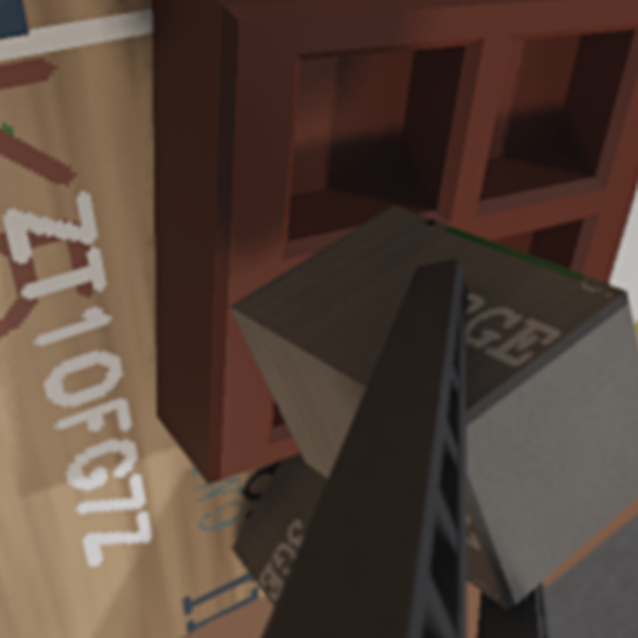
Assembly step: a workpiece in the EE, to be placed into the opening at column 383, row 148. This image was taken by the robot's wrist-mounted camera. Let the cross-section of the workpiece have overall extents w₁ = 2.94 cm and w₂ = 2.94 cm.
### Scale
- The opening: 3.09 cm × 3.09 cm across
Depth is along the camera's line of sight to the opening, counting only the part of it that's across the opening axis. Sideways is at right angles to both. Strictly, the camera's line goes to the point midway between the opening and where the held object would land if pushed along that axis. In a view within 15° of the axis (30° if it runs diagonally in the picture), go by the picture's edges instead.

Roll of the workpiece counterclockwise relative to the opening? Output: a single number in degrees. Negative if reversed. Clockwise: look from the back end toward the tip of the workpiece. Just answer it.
19
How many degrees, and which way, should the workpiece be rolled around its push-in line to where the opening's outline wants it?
19° clockwise.
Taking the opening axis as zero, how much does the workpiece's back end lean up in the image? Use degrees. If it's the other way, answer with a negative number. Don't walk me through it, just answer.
11
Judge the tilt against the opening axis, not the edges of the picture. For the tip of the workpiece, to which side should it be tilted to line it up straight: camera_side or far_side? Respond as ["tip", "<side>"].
["tip", "camera_side"]
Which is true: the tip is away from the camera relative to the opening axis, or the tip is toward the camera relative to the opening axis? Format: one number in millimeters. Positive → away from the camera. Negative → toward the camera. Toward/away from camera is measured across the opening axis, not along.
-0.4
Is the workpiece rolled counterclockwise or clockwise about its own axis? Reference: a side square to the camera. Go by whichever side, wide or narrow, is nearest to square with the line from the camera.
clockwise
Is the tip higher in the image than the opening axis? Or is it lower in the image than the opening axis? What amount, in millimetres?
25.6 mm lower
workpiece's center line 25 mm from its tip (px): (443, 387)
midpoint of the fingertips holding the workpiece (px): (478, 385)
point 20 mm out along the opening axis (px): (456, 207)
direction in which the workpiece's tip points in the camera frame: [-0.65, -0.33, 0.69]
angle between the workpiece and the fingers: 42°
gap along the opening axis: 20.7 mm
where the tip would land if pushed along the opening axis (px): (276, 264)
